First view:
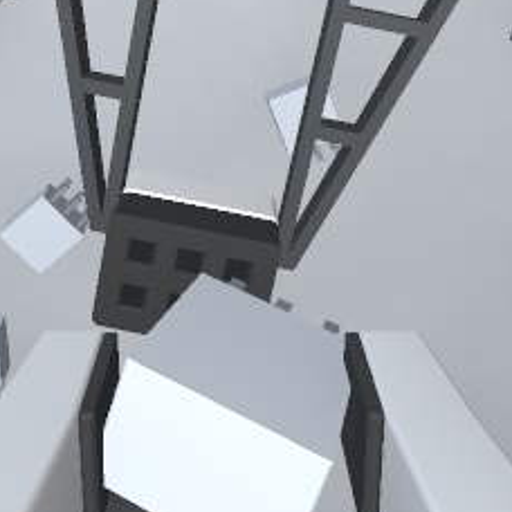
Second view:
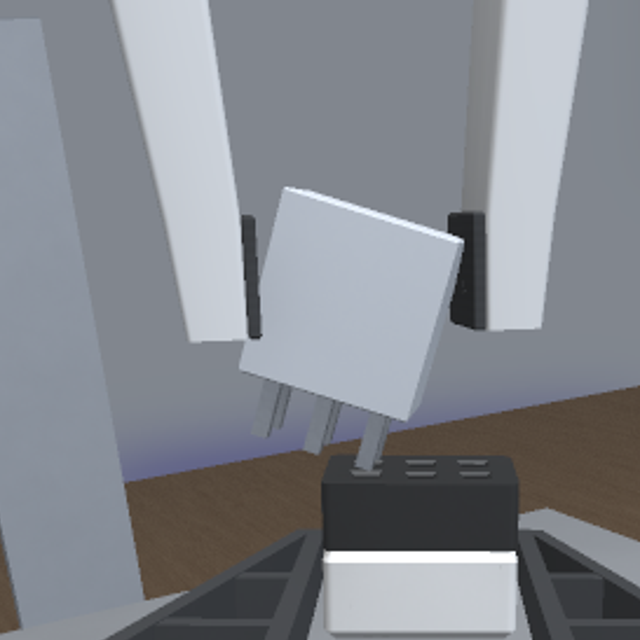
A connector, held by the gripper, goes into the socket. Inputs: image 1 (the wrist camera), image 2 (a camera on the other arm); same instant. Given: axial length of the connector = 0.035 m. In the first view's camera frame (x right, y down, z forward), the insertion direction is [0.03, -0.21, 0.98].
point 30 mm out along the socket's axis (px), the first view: (162, 405)

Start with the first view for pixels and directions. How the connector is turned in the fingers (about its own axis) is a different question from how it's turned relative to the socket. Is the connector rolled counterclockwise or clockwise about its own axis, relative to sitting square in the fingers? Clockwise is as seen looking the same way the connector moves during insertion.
clockwise

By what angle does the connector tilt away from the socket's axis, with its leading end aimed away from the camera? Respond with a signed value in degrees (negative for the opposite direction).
3

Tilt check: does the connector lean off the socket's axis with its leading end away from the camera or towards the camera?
away
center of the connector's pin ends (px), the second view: (317, 446)
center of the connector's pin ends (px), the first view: (275, 328)
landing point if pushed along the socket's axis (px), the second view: (317, 464)
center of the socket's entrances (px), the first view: (185, 285)

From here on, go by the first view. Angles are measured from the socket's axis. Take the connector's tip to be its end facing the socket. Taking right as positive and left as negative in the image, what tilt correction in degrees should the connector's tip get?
-16°

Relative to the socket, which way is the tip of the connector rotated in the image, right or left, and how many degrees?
Right, 16 degrees

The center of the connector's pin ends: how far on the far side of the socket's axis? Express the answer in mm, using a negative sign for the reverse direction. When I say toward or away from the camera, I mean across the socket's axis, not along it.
5.1

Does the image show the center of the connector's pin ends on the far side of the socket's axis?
yes

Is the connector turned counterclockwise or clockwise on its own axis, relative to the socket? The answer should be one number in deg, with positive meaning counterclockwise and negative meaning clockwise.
-6

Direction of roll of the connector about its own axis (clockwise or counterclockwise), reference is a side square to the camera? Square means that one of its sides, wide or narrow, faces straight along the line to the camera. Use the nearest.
counterclockwise
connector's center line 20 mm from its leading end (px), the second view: (352, 317)
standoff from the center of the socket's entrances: 2.8 mm
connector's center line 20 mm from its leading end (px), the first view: (240, 397)
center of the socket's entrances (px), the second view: (420, 468)
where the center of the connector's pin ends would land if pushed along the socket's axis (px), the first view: (274, 319)
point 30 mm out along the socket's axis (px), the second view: (421, 263)

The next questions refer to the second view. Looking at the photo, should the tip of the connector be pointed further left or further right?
It should be pointed further right.

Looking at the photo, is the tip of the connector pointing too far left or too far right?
It's pointing too far left.
